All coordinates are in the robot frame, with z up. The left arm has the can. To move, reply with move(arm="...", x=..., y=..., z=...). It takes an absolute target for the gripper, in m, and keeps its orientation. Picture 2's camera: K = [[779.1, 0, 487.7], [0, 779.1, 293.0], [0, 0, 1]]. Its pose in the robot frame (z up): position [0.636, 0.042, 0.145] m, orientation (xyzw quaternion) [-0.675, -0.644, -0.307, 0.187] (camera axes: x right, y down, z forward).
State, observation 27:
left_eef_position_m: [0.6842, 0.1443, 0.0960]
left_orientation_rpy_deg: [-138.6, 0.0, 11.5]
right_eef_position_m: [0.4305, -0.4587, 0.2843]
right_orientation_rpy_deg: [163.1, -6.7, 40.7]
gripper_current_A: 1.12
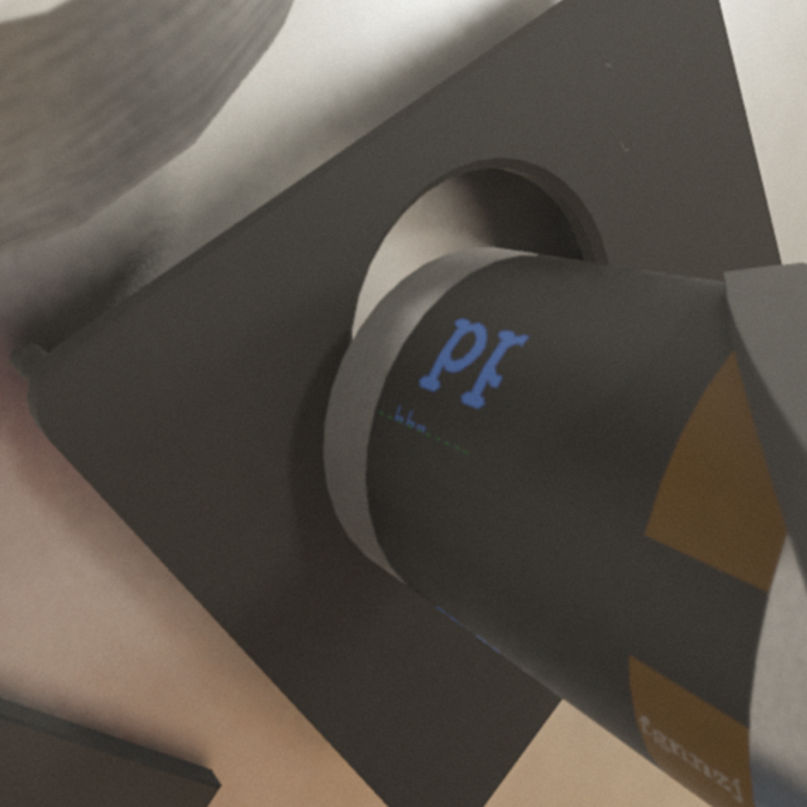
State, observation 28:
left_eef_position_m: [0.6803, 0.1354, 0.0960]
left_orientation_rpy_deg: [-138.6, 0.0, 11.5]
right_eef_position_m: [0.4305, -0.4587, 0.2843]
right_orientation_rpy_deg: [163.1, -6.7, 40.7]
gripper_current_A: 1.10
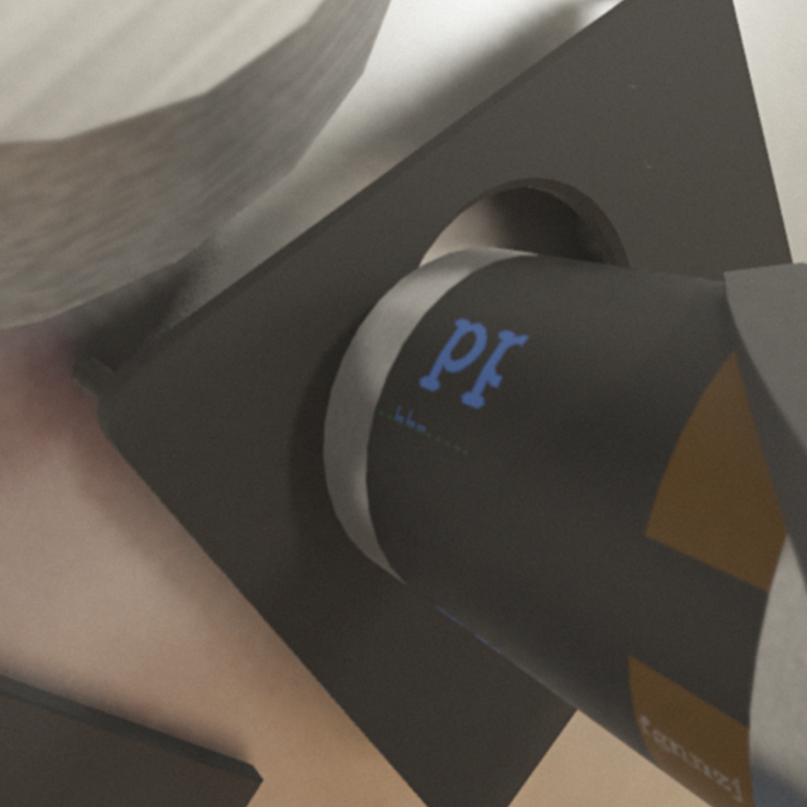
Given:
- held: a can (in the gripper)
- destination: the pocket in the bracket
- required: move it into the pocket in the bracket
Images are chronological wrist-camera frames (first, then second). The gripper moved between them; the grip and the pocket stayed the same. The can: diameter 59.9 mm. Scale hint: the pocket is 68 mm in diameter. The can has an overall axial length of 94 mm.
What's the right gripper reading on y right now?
-0.4587
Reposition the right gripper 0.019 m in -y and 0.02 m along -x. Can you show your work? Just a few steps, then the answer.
Now at [0.4305, -0.4587, 0.2843]
Move by [-0.0200, -0.0190, 0.0000]
x: 0.4305 - 0.0200 = 0.4105
y: -0.4587 - 0.0190 = -0.4777
z: 0.2843 + 0.0000 = 0.2843
So: move(arm="right", x=0.4105, y=-0.4777, z=0.2843)
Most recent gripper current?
1.10 A
